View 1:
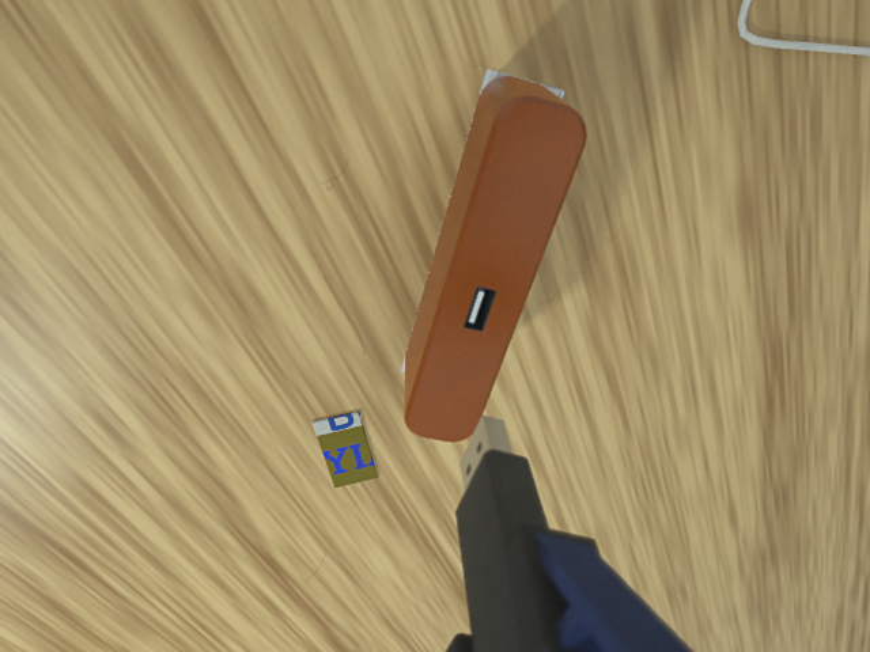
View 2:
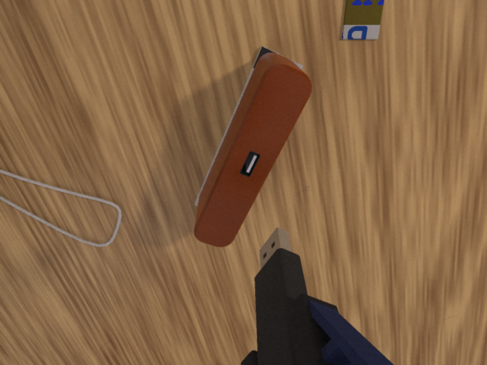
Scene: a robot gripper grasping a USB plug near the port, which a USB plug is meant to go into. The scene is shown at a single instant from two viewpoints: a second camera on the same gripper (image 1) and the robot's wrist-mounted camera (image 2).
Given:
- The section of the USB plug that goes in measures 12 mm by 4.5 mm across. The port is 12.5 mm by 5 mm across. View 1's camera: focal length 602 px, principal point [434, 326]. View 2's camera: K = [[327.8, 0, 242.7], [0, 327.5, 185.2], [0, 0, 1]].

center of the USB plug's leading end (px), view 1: [481, 441]
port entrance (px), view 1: [479, 309]
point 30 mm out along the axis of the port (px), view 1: [493, 371]
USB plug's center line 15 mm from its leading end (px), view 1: [493, 498]
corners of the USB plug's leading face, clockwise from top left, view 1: [482, 413], [504, 419], [480, 468], [459, 463]
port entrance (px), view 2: [249, 164]
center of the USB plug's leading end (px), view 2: [273, 241]
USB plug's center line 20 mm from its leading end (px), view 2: [279, 287]
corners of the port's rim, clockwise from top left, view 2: [250, 151], [260, 155], [249, 176], [240, 173]
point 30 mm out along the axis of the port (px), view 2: [253, 196]
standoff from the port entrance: 55.6 mm
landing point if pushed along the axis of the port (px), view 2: [260, 168]
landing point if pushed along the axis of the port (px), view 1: [460, 305]

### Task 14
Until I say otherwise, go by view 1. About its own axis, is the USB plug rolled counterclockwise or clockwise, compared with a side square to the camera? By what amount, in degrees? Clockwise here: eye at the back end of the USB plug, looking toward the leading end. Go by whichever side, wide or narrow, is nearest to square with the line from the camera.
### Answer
31 degrees clockwise

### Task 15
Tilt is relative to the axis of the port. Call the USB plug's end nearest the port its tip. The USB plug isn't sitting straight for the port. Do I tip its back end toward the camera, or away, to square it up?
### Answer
Away

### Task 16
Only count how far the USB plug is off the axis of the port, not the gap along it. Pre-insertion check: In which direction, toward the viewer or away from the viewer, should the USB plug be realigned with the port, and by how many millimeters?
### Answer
Away from the viewer, 2.4 mm

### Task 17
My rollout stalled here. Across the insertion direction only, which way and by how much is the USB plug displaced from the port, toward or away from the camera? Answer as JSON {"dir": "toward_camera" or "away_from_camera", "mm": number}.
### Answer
{"dir": "toward_camera", "mm": 2.4}

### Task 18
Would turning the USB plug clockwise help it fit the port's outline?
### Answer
No.

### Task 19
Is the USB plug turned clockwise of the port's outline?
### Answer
Yes.

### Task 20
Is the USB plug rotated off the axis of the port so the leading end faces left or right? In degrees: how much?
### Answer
2 degrees left

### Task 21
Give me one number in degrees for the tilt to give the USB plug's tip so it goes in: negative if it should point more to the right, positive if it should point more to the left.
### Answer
-2°

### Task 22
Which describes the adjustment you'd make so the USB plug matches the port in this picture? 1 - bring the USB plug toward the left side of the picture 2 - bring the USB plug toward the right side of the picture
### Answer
2

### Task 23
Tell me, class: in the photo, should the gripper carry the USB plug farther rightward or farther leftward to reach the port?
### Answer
It should carry it farther rightward.
